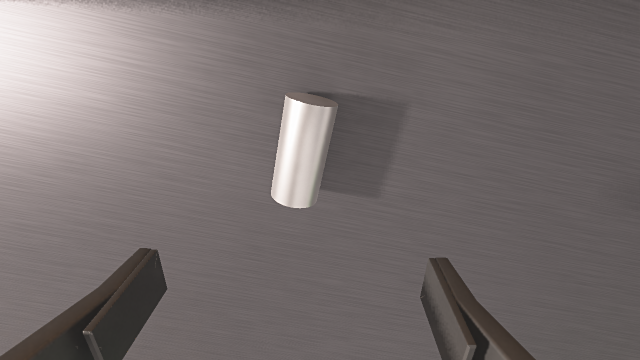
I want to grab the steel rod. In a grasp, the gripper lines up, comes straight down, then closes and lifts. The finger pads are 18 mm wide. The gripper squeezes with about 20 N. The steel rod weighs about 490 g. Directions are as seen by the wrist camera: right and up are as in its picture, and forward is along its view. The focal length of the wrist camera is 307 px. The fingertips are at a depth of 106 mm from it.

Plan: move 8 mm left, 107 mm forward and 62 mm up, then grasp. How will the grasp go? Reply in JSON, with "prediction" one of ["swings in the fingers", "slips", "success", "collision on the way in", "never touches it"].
{"prediction": "success"}

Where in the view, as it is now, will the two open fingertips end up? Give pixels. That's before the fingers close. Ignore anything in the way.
(230, 135) and (360, 139)

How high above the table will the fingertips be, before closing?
8 mm
